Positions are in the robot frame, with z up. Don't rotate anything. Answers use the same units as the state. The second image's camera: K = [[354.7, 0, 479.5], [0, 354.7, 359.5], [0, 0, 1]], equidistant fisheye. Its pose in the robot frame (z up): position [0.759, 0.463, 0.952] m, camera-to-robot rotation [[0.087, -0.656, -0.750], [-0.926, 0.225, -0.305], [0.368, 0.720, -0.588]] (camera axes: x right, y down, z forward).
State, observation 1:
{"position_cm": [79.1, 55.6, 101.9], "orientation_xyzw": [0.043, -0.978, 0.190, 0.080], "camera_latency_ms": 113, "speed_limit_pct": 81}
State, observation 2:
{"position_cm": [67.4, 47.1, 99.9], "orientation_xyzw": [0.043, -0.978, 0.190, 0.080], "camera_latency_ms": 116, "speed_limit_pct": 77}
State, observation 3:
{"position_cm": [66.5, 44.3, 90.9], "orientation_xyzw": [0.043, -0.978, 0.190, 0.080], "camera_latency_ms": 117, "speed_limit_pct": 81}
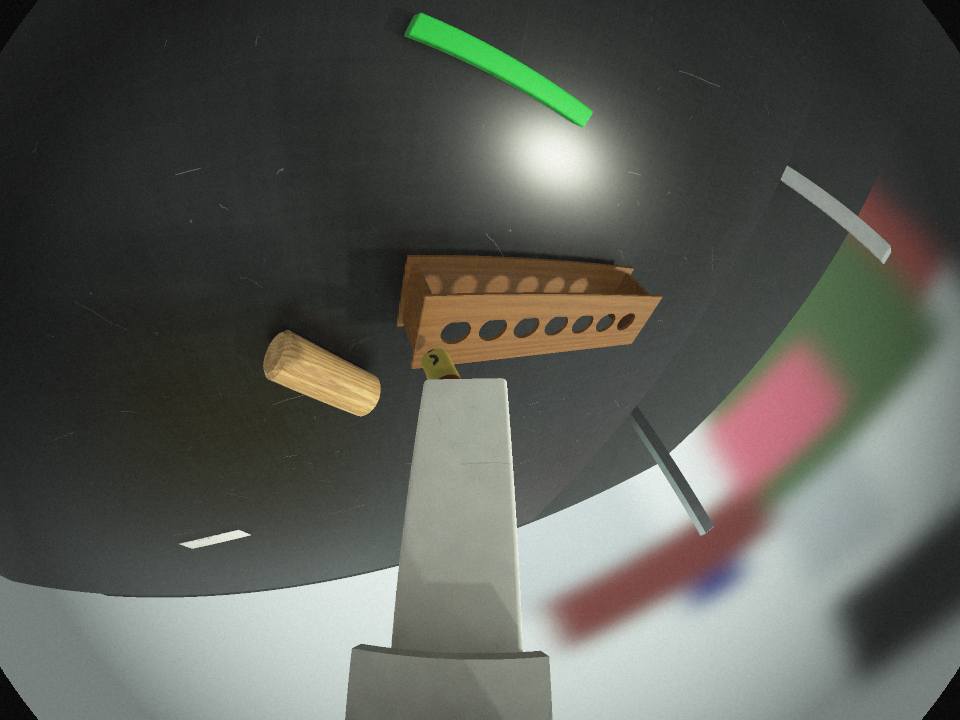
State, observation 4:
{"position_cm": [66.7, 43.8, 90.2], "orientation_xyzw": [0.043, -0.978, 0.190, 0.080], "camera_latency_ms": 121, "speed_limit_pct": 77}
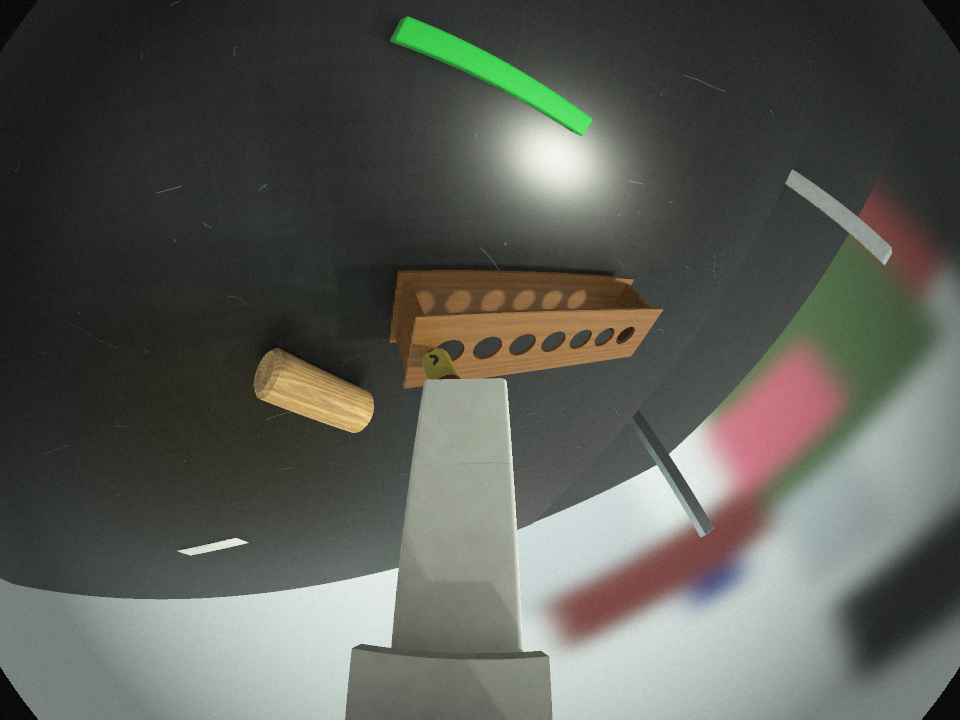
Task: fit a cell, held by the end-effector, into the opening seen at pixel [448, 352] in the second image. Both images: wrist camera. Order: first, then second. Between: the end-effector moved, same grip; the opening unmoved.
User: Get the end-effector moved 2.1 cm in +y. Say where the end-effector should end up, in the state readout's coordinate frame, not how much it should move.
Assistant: [66.7, 45.9, 90.2]

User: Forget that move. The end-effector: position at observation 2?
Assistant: [67.4, 47.1, 99.9]

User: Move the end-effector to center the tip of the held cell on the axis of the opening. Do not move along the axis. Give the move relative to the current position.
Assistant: [0.1, -0.6, 0.0]
